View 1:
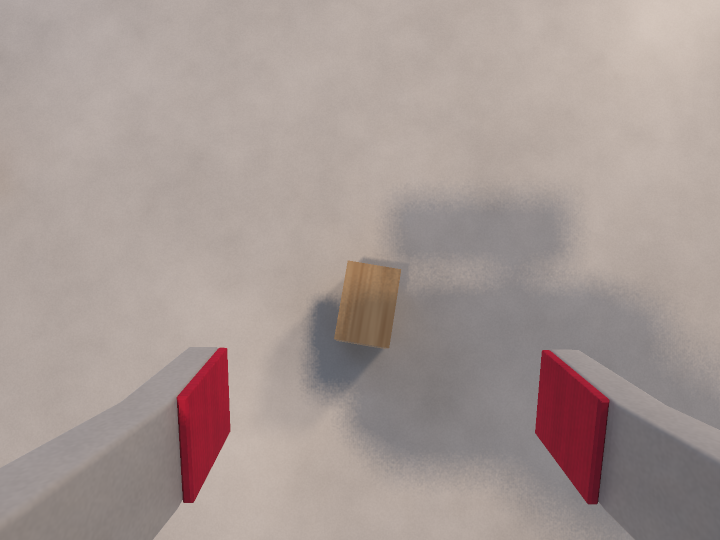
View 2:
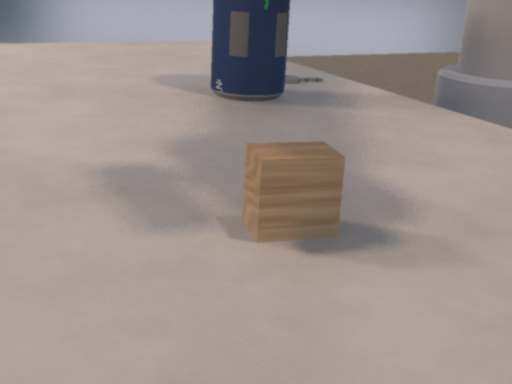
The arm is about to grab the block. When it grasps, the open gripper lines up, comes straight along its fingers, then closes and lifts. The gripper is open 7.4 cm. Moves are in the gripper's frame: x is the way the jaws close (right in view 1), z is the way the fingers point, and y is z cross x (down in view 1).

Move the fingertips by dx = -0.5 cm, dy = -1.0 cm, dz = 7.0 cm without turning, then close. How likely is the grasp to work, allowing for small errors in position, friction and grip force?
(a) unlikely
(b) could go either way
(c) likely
b

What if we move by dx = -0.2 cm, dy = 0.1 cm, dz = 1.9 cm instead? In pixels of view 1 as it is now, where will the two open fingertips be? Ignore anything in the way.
[239, 364] and [502, 366]

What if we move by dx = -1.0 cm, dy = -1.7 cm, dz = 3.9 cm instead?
[229, 284] and [462, 286]

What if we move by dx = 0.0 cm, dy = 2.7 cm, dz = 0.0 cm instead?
[233, 490] and [529, 491]
